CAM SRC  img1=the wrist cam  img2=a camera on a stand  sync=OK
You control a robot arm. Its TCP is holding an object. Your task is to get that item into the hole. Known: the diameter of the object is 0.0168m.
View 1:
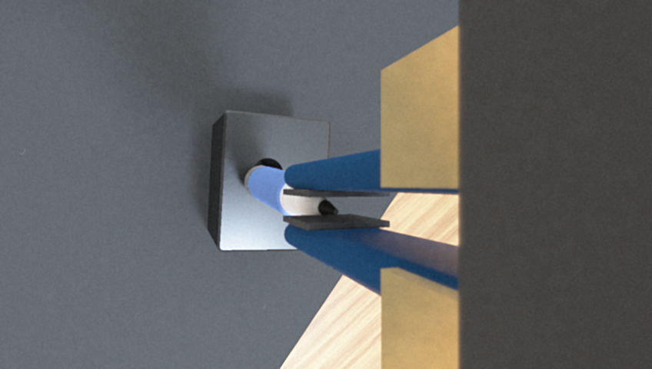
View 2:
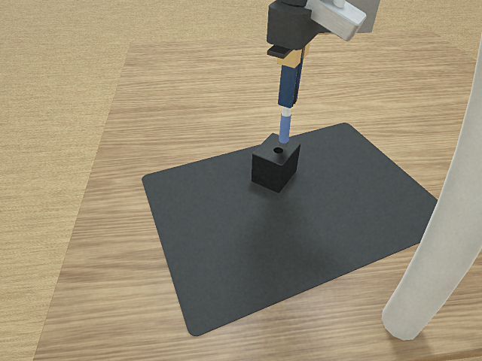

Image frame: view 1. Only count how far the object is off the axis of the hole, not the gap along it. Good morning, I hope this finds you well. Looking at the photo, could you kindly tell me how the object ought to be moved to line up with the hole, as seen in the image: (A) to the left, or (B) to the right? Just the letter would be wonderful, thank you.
B

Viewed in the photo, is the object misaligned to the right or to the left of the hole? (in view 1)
Left

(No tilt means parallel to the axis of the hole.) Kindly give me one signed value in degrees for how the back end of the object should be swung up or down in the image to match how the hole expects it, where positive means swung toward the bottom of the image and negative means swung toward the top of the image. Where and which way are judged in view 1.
-3.3°

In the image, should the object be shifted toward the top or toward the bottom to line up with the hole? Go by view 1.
Toward the top

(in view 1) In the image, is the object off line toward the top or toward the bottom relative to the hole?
Toward the bottom

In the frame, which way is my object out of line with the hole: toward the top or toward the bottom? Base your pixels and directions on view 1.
bottom

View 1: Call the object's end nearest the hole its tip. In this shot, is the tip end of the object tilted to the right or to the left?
It's tilted to the left.
